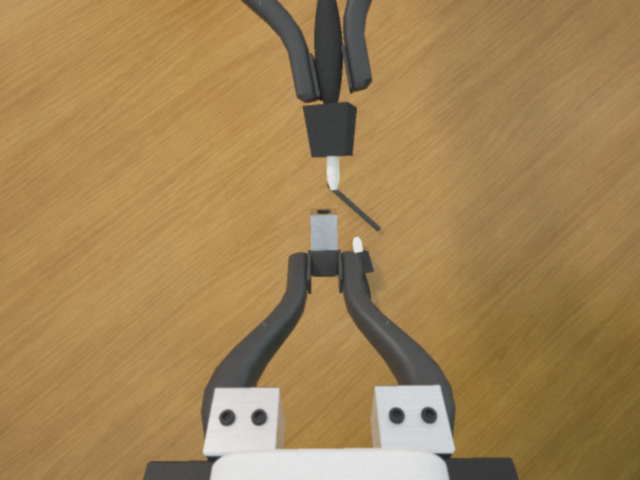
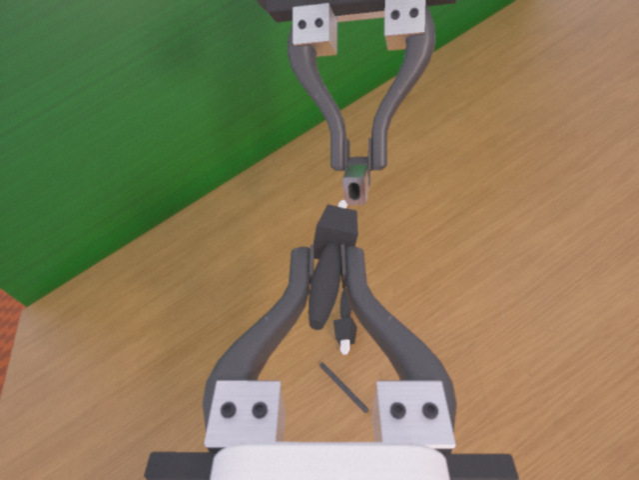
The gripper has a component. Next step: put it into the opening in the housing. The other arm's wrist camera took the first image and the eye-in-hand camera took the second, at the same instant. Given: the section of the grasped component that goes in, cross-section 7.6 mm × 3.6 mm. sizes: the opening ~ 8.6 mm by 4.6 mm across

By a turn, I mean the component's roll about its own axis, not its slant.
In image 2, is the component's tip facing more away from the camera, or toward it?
away
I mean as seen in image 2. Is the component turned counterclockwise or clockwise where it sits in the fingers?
clockwise
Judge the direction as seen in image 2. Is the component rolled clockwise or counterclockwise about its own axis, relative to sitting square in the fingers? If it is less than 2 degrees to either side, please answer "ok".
clockwise
